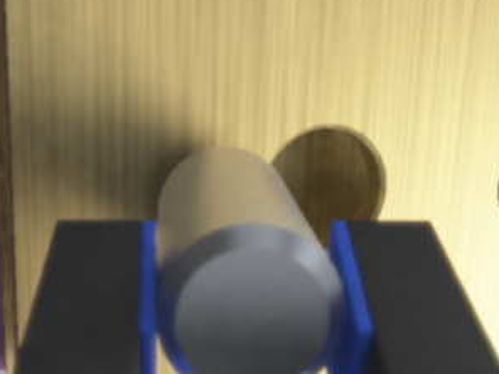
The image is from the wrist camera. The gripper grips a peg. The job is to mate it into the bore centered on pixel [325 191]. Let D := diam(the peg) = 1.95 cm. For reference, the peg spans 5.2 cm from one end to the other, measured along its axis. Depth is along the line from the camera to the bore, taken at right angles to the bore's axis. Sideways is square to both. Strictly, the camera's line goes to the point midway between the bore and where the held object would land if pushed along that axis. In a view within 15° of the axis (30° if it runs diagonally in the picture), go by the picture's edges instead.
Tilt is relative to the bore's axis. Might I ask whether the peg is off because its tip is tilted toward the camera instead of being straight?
No
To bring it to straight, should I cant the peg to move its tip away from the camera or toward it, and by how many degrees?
Tip toward the camera, 12°
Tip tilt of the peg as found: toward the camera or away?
As found, the tip is tilted 12° away from the camera.
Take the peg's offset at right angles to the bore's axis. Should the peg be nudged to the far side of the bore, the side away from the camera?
Yes
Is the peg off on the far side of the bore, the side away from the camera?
No
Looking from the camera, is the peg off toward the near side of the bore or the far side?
Near side
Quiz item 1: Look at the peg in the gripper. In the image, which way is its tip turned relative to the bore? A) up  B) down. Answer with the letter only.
A
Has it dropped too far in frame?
Yes
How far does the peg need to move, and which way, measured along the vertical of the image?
10.1 mm toward the top
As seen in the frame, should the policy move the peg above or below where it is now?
Above
